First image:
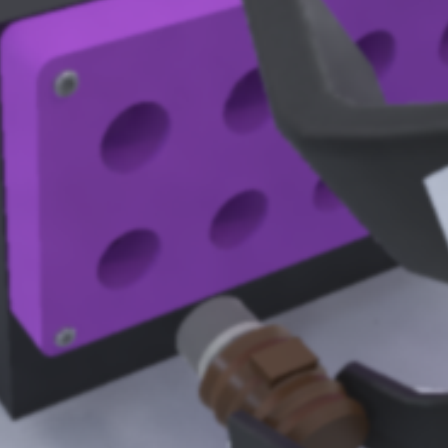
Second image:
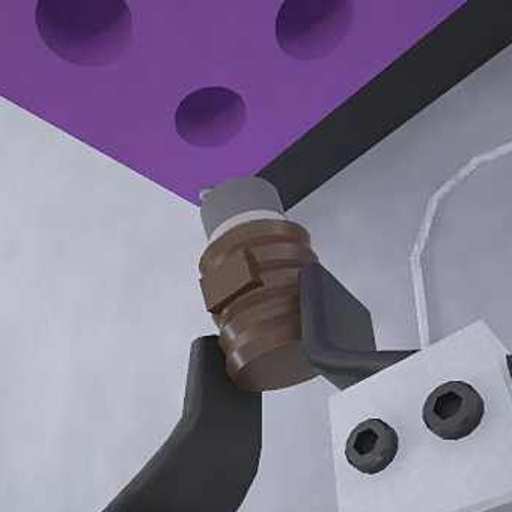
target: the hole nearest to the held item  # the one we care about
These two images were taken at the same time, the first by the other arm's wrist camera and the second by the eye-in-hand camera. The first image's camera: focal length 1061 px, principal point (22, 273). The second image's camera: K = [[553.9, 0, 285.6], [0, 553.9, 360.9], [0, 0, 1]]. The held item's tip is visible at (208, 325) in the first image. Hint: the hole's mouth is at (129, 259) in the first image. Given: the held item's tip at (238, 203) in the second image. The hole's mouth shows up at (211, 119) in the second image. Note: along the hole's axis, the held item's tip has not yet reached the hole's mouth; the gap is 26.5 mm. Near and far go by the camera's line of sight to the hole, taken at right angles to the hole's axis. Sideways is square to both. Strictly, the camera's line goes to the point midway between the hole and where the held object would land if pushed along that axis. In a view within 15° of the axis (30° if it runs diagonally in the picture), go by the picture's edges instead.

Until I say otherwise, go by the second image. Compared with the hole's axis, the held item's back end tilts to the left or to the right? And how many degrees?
1° right
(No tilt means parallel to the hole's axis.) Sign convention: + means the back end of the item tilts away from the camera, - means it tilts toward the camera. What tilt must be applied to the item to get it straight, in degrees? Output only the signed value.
-2
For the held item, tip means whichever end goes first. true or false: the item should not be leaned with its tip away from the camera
false
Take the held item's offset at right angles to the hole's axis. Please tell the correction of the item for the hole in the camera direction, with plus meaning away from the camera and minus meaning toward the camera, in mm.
+2.6 mm
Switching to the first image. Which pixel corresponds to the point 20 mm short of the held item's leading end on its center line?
(269, 394)
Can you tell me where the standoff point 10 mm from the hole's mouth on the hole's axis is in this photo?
(154, 287)
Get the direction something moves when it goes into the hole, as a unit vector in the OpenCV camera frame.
[-0.45, -0.57, 0.68]
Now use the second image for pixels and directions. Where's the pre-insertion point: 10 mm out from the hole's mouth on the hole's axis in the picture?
(221, 152)
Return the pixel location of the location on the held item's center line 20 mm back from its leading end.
(266, 290)
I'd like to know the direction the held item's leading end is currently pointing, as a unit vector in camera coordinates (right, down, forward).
[-0.28, -0.89, 0.37]
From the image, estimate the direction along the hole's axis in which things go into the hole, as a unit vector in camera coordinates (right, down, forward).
[-0.26, -0.88, 0.40]
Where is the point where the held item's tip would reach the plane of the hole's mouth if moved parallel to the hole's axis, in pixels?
(211, 108)
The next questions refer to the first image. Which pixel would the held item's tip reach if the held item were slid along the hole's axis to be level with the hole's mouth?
(137, 250)
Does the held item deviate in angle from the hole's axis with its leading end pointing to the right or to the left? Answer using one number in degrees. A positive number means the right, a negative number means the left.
1
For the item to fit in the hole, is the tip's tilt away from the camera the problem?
No
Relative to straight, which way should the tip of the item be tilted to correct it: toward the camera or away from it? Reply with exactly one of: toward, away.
away
